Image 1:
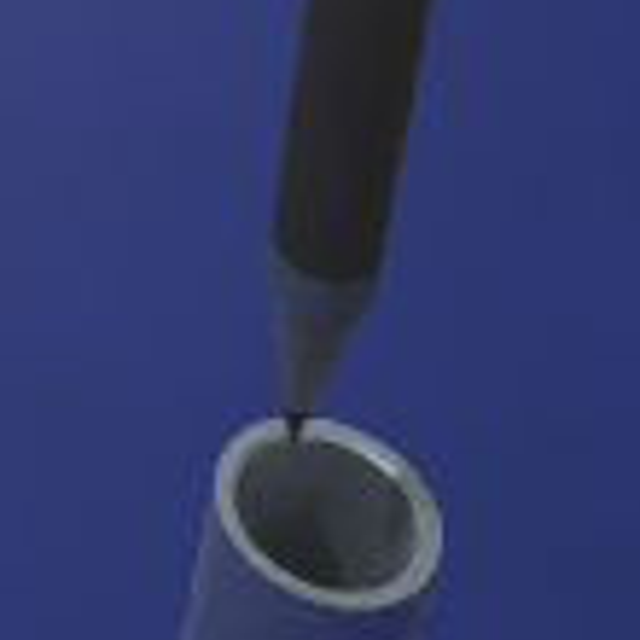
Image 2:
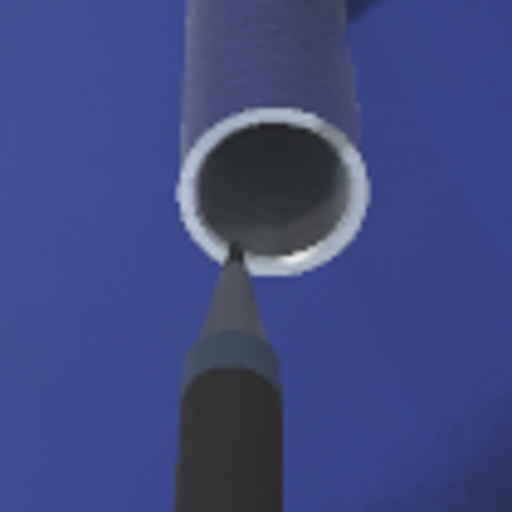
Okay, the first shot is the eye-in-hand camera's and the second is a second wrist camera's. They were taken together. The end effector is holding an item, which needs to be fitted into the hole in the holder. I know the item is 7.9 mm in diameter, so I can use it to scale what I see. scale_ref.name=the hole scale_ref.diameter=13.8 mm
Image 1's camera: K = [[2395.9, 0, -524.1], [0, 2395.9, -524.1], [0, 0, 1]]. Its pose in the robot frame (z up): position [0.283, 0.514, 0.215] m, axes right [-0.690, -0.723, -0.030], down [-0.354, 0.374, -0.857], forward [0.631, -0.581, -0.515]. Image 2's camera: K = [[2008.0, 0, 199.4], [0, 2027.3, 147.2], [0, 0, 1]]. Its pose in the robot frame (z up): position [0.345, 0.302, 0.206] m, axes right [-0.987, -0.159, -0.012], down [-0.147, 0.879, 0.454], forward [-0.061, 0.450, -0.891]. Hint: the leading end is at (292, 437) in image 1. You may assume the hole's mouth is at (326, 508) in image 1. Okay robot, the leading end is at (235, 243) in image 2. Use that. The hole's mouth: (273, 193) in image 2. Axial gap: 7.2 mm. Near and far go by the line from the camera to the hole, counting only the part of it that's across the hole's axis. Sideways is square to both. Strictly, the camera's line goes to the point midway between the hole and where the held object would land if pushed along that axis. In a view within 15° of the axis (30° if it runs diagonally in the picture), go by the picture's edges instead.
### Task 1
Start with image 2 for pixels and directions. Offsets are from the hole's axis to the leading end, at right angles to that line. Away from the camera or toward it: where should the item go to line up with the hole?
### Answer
Toward it

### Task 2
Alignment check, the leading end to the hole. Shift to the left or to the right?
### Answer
right

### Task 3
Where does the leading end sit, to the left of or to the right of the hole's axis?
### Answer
left

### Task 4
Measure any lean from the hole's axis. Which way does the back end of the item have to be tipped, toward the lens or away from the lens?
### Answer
Toward the lens
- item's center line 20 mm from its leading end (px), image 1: (321, 268)
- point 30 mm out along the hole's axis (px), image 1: (389, 246)
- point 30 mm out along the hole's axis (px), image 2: (281, 379)
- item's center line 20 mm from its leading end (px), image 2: (231, 382)
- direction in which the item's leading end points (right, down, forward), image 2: [0.03, -0.50, 0.87]
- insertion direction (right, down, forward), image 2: [0.01, -0.45, 0.89]
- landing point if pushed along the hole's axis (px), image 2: (235, 204)
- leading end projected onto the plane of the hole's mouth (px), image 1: (279, 496)

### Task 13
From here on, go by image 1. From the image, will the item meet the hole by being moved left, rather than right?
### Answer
No

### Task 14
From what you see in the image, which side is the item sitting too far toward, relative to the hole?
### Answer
The left
